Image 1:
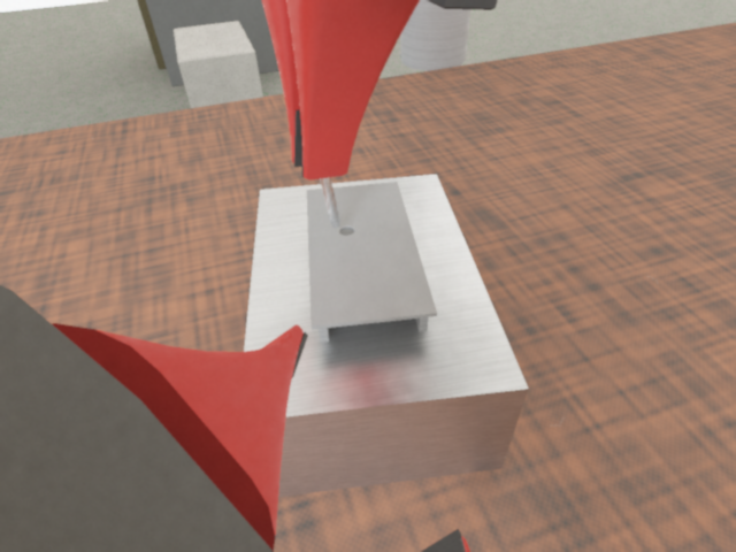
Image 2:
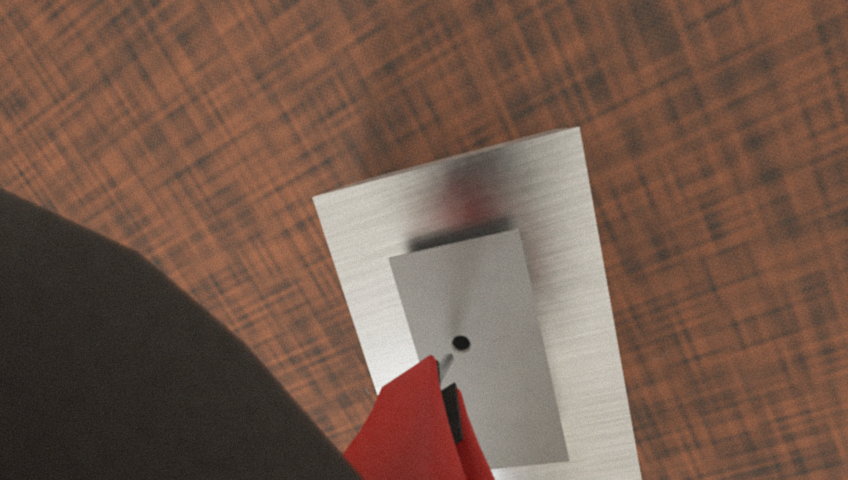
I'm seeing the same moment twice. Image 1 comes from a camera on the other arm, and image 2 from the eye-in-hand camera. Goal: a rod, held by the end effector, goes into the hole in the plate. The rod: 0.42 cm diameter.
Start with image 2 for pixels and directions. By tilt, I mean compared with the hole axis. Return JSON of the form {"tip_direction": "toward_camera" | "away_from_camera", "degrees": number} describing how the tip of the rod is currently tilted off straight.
{"tip_direction": "away_from_camera", "degrees": 6.3}
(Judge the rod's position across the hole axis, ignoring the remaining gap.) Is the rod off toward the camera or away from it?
away
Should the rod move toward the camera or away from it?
toward
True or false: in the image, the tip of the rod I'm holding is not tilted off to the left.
True
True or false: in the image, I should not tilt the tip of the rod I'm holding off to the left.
False
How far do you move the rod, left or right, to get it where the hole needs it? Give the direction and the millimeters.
3 mm right
